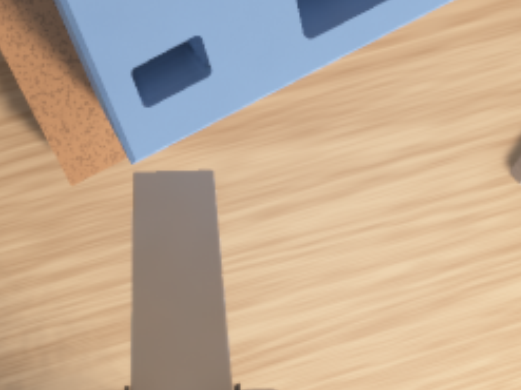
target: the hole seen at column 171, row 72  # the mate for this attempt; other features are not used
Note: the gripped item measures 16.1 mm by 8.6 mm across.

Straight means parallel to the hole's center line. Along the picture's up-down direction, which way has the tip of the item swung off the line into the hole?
Upward
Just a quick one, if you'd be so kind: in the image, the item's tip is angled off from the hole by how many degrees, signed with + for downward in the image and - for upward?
-7°
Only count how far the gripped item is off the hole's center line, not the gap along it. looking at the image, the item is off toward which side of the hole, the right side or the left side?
the left side
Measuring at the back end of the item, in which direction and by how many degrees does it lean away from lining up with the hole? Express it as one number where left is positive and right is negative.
+15°
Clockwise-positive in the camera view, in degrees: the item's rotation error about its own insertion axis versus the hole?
19°
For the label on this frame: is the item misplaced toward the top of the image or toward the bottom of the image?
Bottom
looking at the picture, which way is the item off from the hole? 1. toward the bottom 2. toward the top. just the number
1
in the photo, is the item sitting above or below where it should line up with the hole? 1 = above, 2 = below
2
